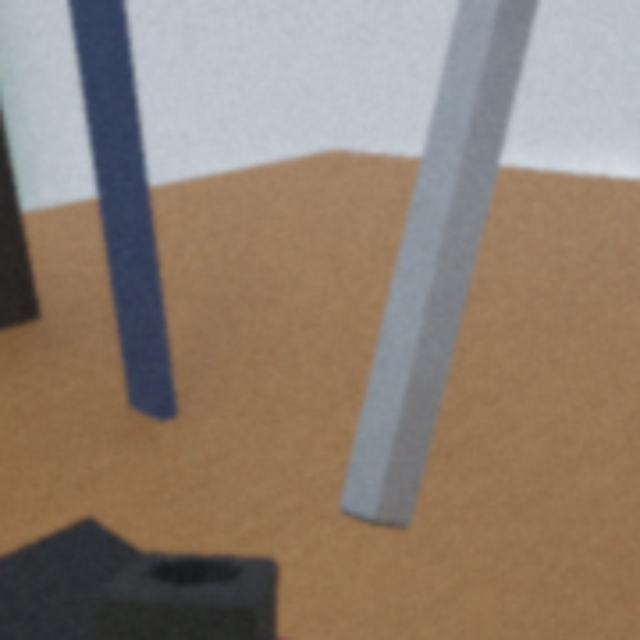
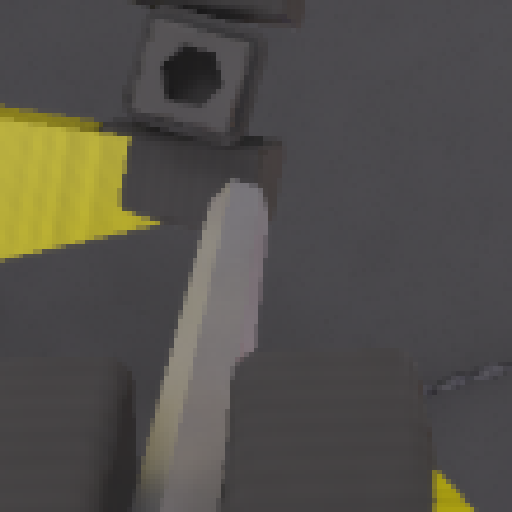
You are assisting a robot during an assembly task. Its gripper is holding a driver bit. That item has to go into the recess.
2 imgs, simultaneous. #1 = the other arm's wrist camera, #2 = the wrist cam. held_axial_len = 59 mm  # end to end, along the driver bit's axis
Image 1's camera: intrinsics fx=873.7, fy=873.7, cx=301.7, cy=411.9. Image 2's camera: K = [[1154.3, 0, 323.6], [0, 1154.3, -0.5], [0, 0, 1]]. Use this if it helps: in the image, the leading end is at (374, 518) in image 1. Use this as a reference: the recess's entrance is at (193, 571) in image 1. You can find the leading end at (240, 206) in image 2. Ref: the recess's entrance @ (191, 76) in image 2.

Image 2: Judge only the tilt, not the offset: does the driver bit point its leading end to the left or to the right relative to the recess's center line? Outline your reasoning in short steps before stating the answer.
Leading end at (240, 206)
30 mm back along its center line: (208, 378)
If it were straight, that would be at (233, 276)
The difference has a component of 24.8 px to the left
At about 17.47 px/mm, that's 24.8 / 17.47 = 1.4 mm
Its rear end leans asin(1.4 / 30) = 3° that way, so its leading end points to the right
Final answer: Right
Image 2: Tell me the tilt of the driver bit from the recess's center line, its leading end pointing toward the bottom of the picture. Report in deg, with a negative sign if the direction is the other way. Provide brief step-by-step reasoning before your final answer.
Leading end at (240, 206)
30 mm back along its center line: (208, 378)
If it were straight, that would be at (233, 276)
The difference has a component of 104.6 px toward the bottom of the picture
At about 17.61 px/mm, that's 104.6 / 17.61 = 5.9 mm
Its rear end leans asin(5.9 / 30) = 11° that way, so its leading end points toward the top of the picture
Final answer: -11
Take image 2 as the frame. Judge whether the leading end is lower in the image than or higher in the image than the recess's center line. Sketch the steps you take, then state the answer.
Leading end at (240, 206), recess at (191, 76)
Gap along the axis ≈ 1.9 mm
Pushed straight in, it lands at (240, 203)
Its miss has a component of 127.2 px toward the bottom of the picture
Scale that way ≈ 11.81 px/mm
Offset = 127.2 / 11.81 = 10.8 mm
Final answer: Lower
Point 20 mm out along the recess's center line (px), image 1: (198, 185)
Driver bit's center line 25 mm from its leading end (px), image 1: (475, 95)
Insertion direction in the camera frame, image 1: [-0.02, 1.00, 0.07]
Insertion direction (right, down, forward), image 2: [-0.06, 0.05, 1.00]
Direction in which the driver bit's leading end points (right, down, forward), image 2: [-0.01, -0.15, 0.99]
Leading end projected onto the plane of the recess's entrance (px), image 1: (373, 550)
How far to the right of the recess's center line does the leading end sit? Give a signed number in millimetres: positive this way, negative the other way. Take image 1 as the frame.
10.0
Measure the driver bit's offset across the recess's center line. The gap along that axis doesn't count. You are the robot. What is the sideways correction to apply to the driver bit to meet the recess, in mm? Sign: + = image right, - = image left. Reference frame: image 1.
-10.0 mm
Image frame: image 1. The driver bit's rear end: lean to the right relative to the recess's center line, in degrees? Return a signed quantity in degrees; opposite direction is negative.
12
